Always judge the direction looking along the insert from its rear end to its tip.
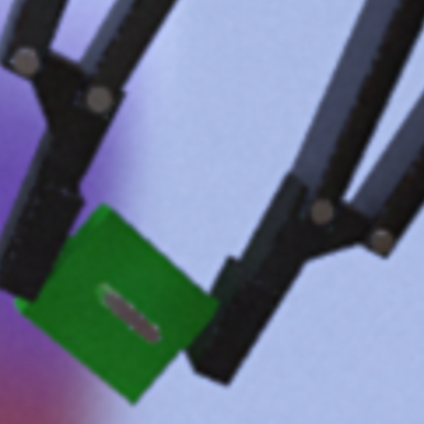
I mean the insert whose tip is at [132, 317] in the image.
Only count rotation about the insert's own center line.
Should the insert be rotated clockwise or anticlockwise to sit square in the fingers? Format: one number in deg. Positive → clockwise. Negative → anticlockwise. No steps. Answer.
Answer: 16.3
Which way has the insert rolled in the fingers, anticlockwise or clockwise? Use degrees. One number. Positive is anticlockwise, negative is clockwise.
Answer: 16.3
